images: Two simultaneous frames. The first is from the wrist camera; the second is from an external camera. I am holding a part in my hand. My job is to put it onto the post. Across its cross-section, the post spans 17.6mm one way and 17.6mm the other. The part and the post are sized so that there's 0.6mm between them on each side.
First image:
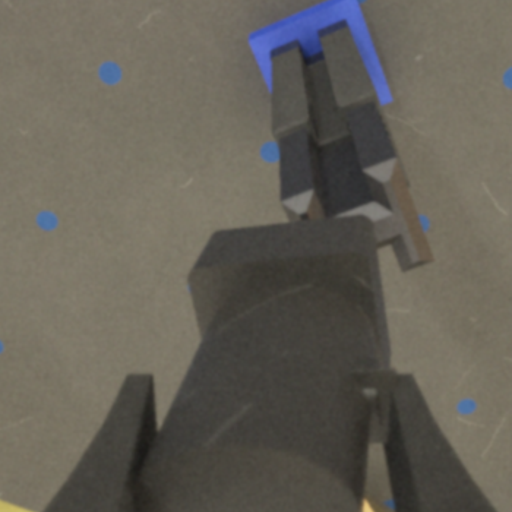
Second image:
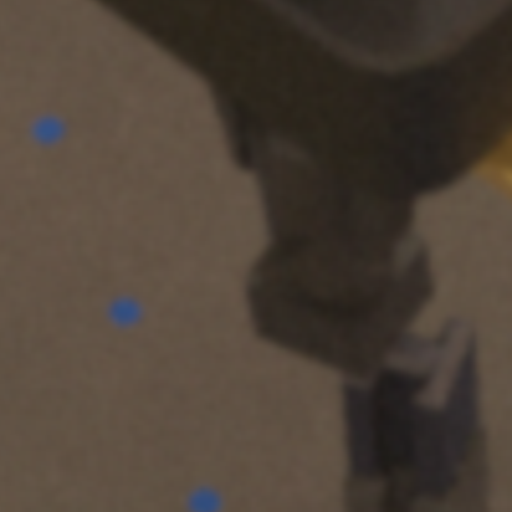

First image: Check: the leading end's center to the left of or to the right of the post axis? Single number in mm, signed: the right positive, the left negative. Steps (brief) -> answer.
Leading end at (301,296), post at (360,237)
Gap along the axis ≈ 7.5 mm
Pushed straight on, it lands at (300,271)
Its miss has a component of 64.5 px to the left
Scale that way ≈ 6.91 px/mm
Offset = 64.5 / 6.91 = 9.3 mm
Answer: -9.3

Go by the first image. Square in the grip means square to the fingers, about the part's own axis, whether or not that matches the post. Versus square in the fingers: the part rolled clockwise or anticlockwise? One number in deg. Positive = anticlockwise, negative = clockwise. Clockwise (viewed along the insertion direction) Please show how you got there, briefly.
Across its leading end, its midline runs from (224,303) to (382,289)
Square in the fingers, that would run from (222,291) to (383,302)
So it's rolled about 10° anticlockwise
Answer: 10

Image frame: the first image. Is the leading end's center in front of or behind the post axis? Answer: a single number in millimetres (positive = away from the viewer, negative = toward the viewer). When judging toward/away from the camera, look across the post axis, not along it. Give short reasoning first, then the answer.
The first image: leading end at (301,296), post at (360,237)
The second image: leading end at (345,313), post at (408,345)
Let g be the gap along the axis, d the offset away from the first image's camera, and s the offset to the right in the first image
s ≈ -9.3 mm
In the first image it looks 6.1 mm out along the axis: 0.43 g + 0.9 d + 0.08 s = 6.1
In the second image it looks 5.9 mm out along the axis: 0.55 g - 0.68 d - 0.49 s = 5.9
Solving: g = 7.4 mm, d = 4.0 mm
Answer: 4.0

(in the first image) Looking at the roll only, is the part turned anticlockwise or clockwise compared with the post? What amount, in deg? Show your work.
Across its leading end, its midline runs from (224,303) to (382,289)
Matched to the post, that would run from (229,318) to (378,273)
So it's rolled about 12° clockwise
Answer: clockwise, 12 degrees

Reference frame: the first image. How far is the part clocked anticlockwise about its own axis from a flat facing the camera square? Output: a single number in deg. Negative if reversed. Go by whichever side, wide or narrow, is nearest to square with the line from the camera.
23

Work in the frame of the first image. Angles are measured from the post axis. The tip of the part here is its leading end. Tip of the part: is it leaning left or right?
Right.

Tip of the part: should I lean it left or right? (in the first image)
Left.

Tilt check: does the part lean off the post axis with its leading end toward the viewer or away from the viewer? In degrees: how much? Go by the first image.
away, 4 degrees

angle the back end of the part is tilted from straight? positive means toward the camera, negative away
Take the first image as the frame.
+4°
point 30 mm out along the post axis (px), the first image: (386,352)
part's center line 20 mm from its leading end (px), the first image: (281,372)
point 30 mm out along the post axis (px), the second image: (401,242)
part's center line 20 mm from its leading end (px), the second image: (328,230)
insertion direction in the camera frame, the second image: [-0.02, 0.48, 0.88]
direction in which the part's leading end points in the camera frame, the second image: [0.07, 0.59, 0.80]
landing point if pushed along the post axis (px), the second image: (347,338)

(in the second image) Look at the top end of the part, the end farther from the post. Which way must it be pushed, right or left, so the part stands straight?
Right

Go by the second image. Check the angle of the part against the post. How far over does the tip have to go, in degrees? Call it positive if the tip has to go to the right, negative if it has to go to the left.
-4°
